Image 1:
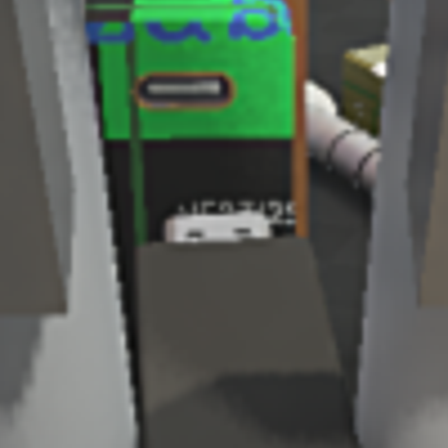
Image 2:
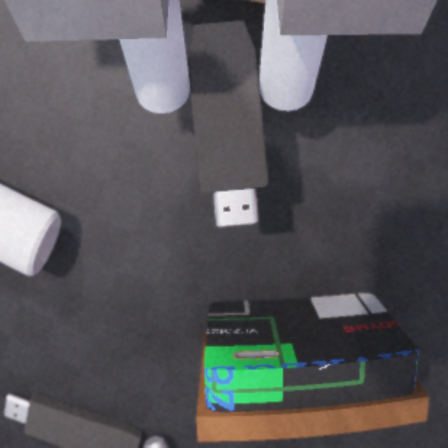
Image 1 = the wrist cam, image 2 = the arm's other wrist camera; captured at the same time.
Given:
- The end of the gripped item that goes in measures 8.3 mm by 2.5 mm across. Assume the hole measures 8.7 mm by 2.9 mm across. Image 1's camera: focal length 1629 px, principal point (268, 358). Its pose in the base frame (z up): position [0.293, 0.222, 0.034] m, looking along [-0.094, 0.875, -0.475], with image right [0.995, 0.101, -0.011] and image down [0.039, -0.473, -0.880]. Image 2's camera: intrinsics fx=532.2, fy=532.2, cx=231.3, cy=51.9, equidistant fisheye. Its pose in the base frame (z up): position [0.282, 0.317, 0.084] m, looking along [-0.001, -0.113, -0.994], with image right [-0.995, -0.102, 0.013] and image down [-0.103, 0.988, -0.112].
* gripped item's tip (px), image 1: (216, 227)
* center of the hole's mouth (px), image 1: (184, 90)
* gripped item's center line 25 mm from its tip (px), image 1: (242, 408)
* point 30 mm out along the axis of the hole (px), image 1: (175, 220)
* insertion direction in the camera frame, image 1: [-0.02, -0.47, 0.88]
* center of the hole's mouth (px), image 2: (256, 354)
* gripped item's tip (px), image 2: (237, 224)
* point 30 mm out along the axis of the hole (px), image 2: (254, 212)
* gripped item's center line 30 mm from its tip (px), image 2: (223, 71)
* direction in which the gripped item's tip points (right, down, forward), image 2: [0.09, 0.98, -0.19]
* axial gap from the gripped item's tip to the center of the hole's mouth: 27.4 mm
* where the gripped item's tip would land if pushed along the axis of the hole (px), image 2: (240, 351)
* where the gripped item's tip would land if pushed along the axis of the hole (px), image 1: (218, 109)
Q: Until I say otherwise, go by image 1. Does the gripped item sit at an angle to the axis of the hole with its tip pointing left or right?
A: left
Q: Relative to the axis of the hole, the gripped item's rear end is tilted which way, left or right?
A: right
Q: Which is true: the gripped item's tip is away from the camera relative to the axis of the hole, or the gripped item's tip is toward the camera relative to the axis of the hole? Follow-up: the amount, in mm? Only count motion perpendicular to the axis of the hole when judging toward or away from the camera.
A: away, 1.6 mm
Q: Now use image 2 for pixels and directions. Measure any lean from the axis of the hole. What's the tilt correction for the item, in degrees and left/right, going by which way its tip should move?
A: 4° left
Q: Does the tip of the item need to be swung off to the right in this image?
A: No.
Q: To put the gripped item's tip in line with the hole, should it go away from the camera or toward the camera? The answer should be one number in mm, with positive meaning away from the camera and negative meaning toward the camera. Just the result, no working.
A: -1.7
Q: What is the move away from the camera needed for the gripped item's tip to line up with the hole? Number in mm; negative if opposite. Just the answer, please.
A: -1.7
